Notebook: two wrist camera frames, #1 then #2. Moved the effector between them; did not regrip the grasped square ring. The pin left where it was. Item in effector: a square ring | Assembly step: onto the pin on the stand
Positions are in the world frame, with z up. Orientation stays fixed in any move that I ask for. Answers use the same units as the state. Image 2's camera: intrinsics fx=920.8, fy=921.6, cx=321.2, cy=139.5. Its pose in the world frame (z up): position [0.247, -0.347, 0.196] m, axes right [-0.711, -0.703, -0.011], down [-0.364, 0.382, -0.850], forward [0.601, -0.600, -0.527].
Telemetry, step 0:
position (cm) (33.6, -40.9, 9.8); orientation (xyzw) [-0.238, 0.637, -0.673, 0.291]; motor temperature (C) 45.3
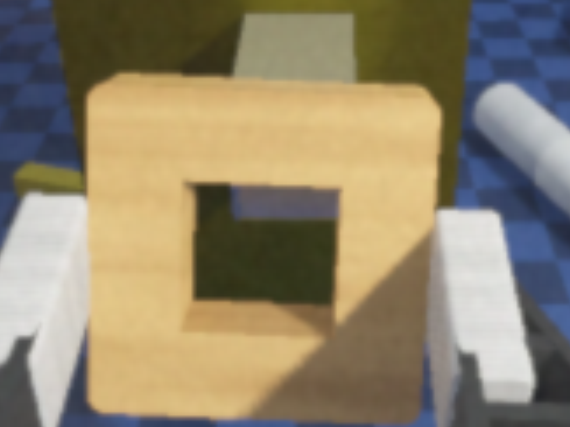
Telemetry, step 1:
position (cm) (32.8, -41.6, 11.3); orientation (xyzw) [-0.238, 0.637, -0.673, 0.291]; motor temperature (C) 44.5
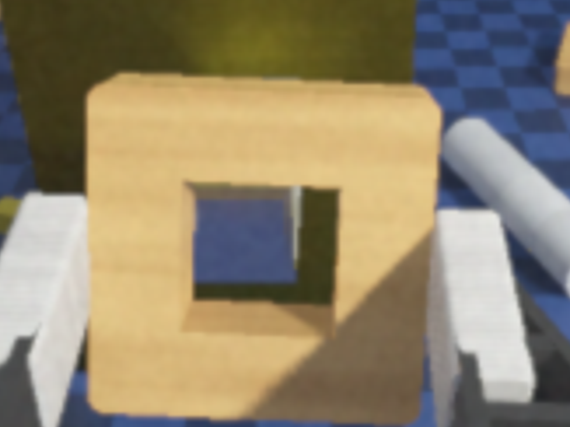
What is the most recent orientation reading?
[-0.238, 0.637, -0.673, 0.291]
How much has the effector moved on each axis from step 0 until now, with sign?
(-0.8, -0.7, 1.5)
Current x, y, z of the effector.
(32.8, -41.6, 11.3)
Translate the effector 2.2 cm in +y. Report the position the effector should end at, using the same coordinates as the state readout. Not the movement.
(32.8, -39.4, 11.3)
